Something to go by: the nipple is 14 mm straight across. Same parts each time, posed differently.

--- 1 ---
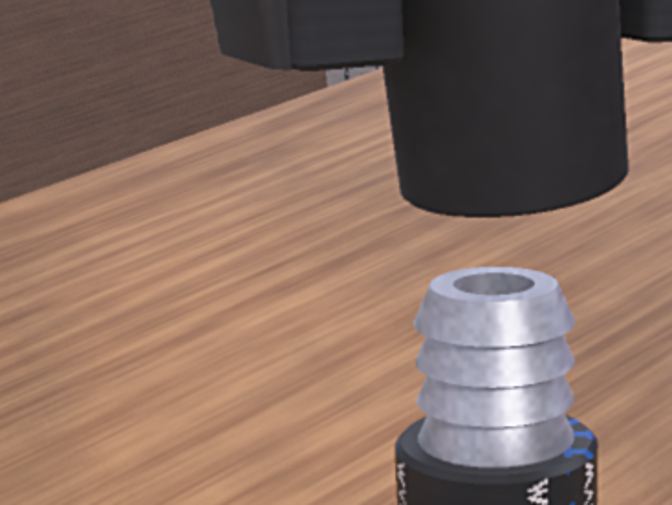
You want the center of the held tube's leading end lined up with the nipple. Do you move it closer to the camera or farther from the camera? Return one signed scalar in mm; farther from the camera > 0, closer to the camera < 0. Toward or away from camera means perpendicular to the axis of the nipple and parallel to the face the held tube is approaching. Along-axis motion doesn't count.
+3.2

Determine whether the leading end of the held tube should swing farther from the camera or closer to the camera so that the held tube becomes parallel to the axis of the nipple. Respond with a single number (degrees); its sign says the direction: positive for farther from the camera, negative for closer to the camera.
-5
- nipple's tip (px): (493, 283)
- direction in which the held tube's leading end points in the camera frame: [0.09, 0.86, 0.51]
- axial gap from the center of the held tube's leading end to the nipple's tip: 9.4 mm

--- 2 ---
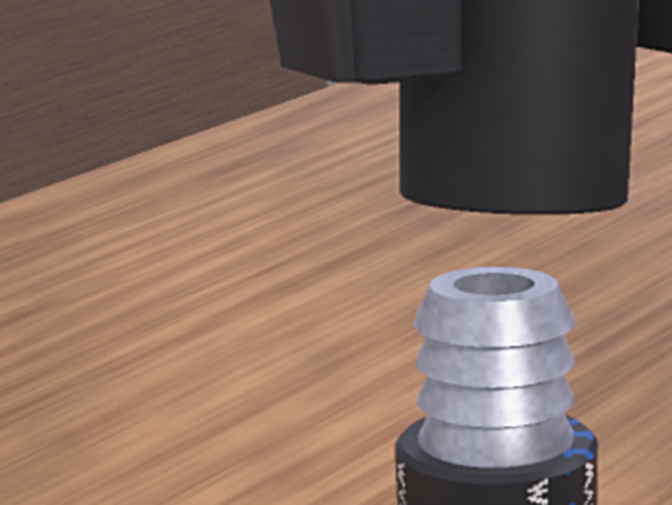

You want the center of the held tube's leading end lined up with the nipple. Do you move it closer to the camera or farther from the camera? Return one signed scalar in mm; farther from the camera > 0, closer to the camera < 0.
+3.2

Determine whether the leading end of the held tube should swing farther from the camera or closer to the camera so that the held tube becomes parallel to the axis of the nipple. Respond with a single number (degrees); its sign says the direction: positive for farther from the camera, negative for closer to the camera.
+5
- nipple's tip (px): (493, 283)
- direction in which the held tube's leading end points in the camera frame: [-0.04, 0.93, 0.36]
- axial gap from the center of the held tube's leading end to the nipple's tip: 8.0 mm

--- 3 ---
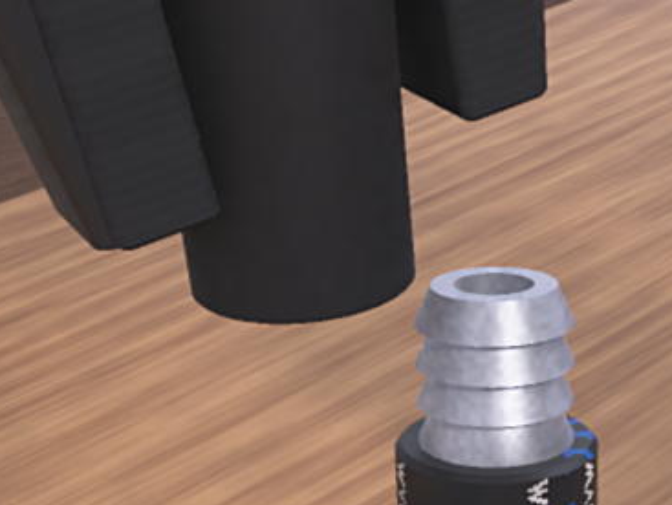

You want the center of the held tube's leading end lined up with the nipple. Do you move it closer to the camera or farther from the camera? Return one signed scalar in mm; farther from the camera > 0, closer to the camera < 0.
+1.7

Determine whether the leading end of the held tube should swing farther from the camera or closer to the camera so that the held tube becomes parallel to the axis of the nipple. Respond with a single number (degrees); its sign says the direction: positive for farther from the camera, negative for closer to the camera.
-5
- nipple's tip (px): (493, 283)
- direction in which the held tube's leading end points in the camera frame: [0.03, 0.85, 0.53]
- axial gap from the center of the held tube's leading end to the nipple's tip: 1.1 mm

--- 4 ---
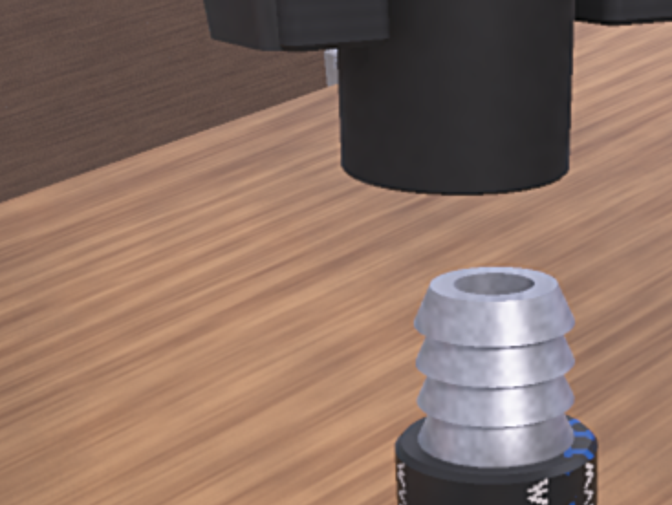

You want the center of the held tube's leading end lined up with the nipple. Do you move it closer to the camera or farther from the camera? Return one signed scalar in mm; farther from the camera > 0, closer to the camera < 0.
+1.4

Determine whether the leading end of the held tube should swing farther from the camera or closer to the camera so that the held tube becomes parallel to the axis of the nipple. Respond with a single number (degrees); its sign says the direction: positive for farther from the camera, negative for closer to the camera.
-1
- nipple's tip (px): (493, 283)
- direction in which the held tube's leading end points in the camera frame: [-0.03, 0.89, 0.46]
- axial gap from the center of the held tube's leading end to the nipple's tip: 10.0 mm

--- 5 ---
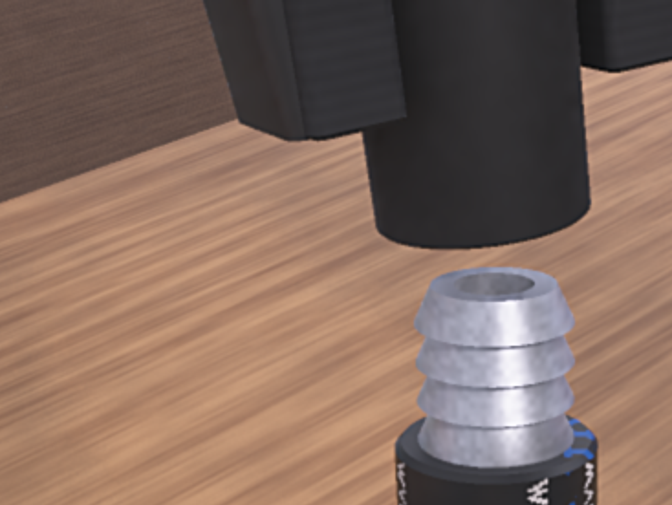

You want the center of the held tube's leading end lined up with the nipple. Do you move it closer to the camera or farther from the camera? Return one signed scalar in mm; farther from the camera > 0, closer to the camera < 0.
-2.9

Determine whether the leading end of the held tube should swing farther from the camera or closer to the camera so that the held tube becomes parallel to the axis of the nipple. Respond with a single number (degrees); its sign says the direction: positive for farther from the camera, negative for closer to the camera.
-3
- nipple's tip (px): (493, 283)
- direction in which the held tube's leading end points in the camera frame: [0.09, 0.87, 0.48]
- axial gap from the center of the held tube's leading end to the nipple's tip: 5.1 mm

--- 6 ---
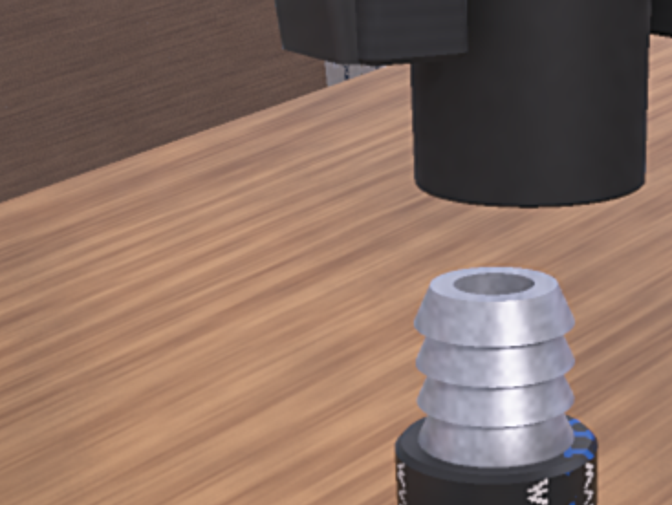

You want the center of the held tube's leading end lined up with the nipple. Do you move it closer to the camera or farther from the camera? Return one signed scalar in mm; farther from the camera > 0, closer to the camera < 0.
+4.1

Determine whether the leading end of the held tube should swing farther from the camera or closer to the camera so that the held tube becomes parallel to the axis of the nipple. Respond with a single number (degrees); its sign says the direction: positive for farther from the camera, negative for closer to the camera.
0
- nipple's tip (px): (493, 283)
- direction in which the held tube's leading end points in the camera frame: [0.00, 0.90, 0.44]
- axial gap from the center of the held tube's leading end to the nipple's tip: 9.4 mm

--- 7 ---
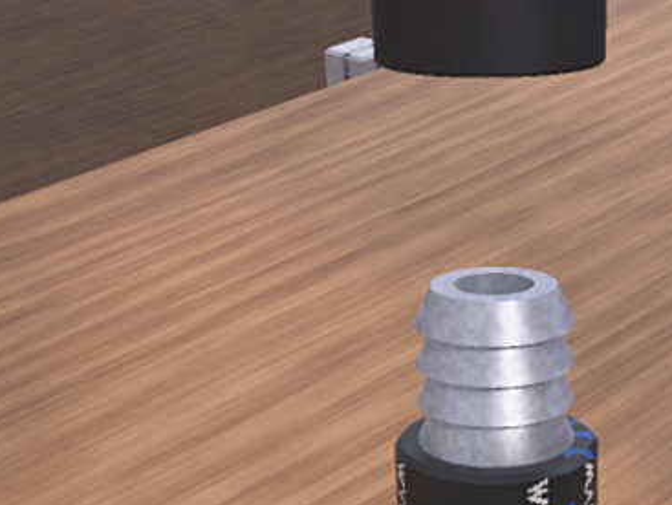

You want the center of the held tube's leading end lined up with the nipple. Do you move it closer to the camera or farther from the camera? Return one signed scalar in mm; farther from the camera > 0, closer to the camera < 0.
0.0

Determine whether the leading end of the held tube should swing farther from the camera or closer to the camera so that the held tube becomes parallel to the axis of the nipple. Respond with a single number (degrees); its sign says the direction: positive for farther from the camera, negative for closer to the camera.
0
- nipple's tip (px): (493, 283)
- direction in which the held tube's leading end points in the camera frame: [0.00, 0.90, 0.44]
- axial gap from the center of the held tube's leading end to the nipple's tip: 18.2 mm

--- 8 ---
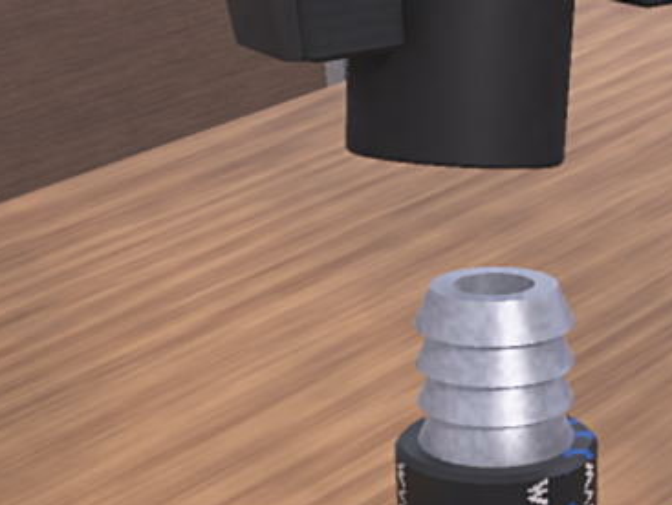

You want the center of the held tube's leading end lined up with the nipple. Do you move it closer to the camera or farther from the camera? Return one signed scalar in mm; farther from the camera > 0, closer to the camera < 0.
-4.1

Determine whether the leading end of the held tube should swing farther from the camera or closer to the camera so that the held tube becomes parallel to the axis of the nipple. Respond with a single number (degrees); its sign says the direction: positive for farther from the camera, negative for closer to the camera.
+6
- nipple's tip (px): (493, 283)
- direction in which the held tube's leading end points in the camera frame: [-0.07, 0.94, 0.34]
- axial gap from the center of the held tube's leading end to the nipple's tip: 9.9 mm
